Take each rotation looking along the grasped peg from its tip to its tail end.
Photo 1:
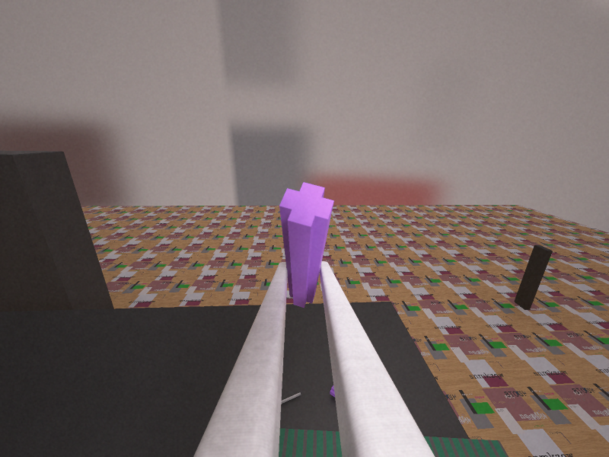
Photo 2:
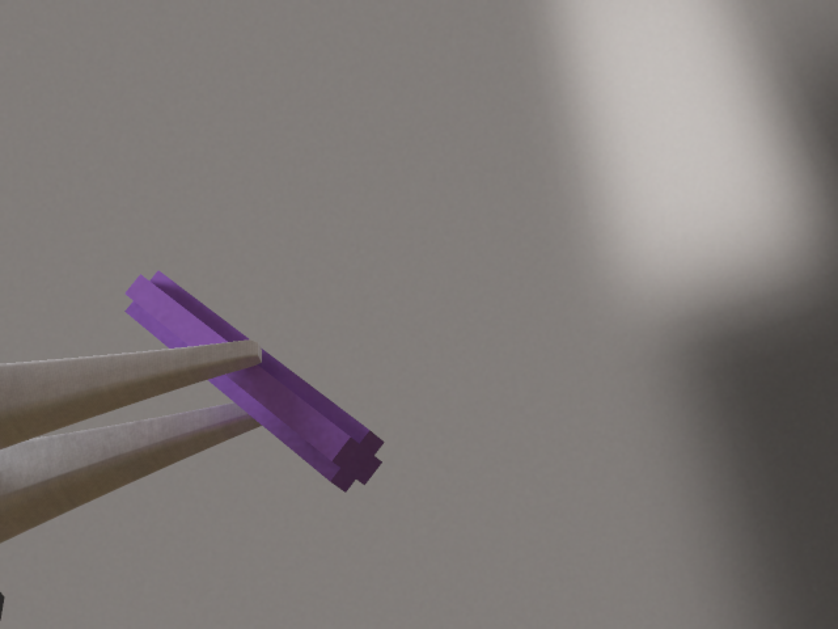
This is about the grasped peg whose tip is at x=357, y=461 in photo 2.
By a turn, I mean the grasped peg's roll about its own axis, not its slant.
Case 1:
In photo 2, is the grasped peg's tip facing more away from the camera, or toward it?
Toward
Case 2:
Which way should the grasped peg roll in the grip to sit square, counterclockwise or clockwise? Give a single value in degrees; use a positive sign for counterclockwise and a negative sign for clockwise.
-19
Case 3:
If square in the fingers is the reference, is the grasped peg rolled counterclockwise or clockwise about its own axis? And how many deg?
19° counterclockwise
